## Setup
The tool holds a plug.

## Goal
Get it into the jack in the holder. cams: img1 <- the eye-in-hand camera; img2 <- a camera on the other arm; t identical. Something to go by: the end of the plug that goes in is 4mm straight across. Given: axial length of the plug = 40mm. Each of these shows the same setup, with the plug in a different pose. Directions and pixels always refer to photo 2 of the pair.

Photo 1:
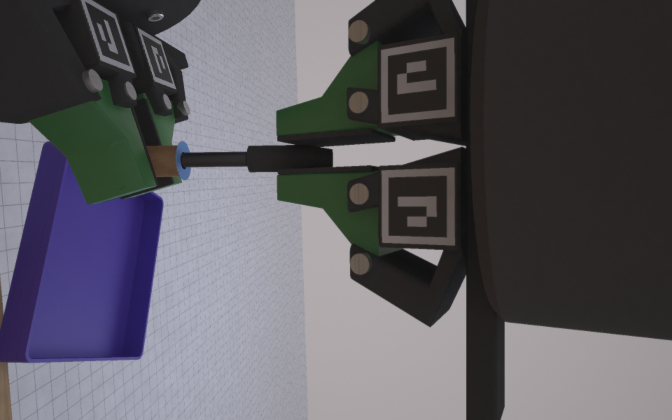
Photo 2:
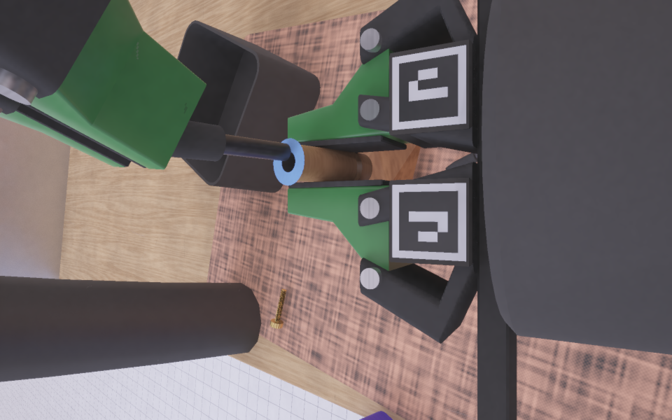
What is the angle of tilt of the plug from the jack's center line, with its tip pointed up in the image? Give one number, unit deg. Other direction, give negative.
0
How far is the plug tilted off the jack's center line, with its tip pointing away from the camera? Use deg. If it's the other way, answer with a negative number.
-1
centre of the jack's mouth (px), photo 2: (288, 161)
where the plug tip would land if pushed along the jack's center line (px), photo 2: (289, 152)

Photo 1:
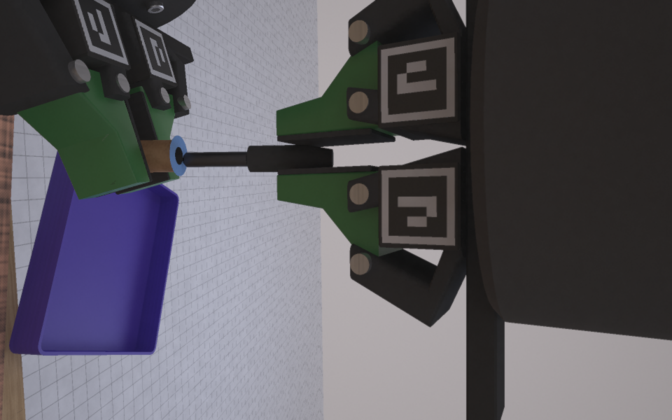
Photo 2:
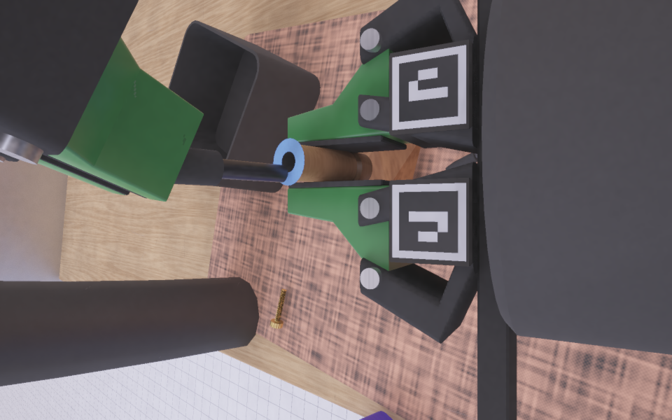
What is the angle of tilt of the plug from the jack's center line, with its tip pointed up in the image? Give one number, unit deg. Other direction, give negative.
0
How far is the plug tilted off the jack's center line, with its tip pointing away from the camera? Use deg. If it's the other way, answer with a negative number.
0
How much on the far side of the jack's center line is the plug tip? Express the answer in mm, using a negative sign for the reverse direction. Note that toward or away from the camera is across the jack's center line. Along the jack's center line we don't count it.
0.7
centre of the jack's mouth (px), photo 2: (288, 161)
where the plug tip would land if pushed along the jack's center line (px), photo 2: (285, 174)

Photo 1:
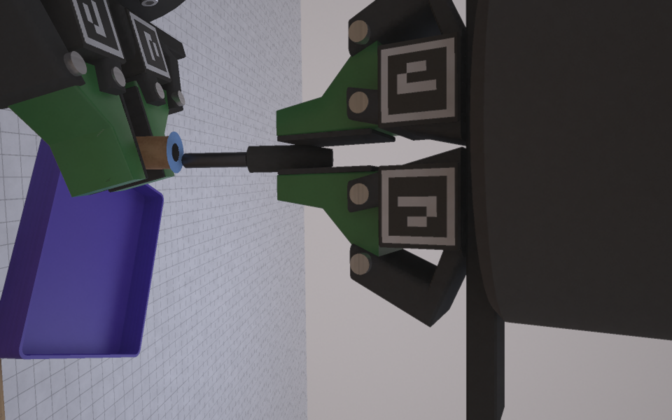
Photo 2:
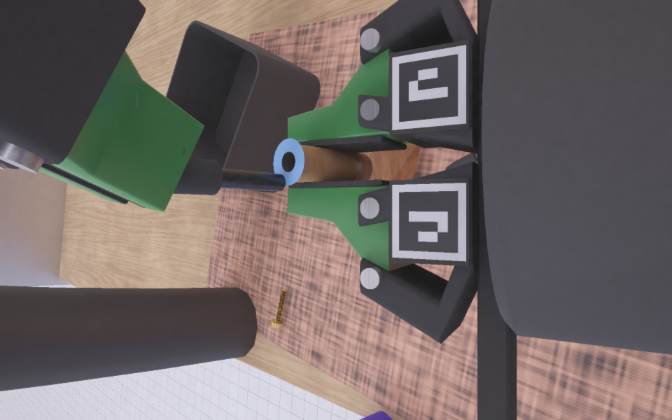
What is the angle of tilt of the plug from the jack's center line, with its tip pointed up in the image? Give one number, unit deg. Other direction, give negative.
-1
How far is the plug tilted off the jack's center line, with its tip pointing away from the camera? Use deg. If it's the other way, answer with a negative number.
0
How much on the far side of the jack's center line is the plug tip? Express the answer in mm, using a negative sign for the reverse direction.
1.6
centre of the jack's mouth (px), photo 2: (288, 161)
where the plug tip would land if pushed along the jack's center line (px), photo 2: (282, 182)

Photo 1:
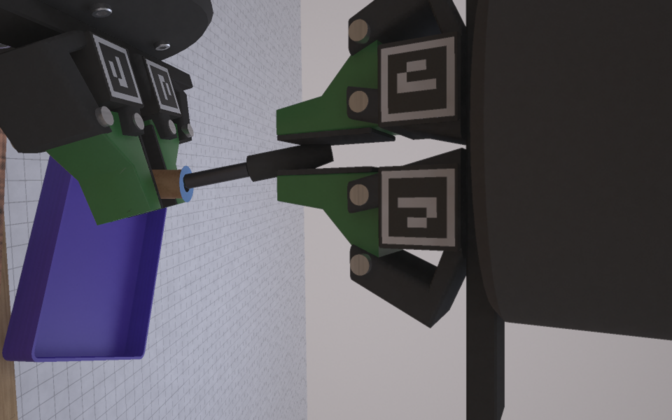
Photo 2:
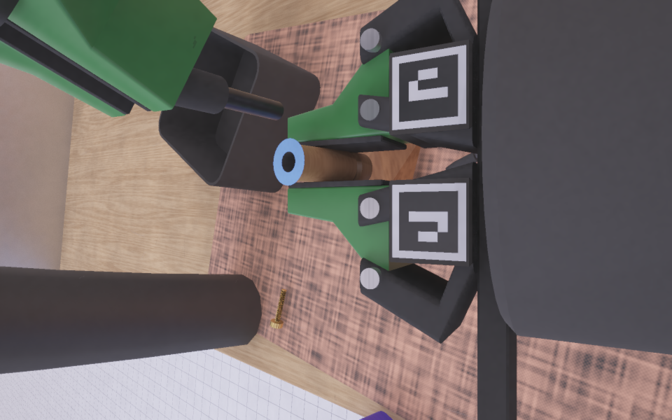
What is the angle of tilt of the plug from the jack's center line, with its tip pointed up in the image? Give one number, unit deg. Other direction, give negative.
-1
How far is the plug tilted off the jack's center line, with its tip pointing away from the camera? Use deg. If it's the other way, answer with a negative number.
10
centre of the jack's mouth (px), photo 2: (288, 161)
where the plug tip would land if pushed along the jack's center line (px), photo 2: (291, 114)
